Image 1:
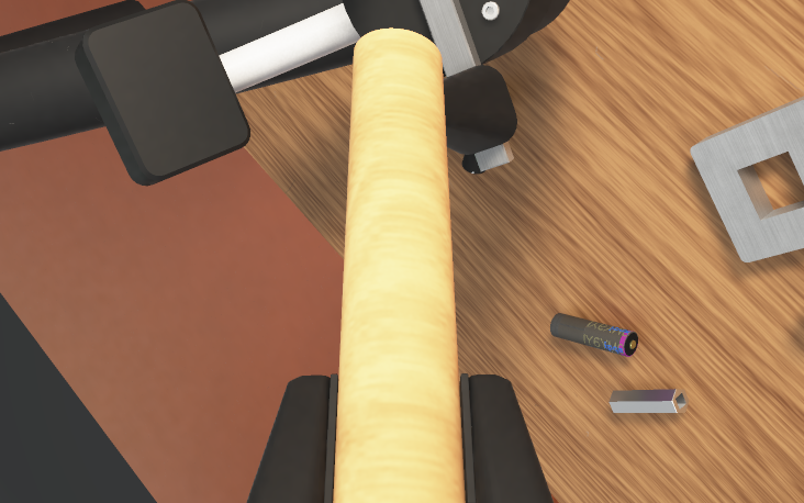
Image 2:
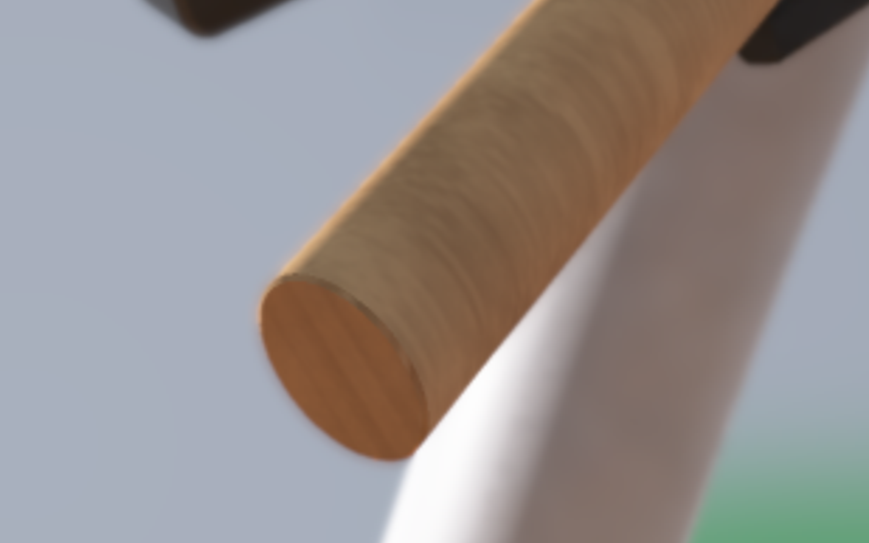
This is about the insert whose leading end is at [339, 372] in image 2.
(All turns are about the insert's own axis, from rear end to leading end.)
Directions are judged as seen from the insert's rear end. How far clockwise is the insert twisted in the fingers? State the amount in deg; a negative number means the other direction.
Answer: +15.0
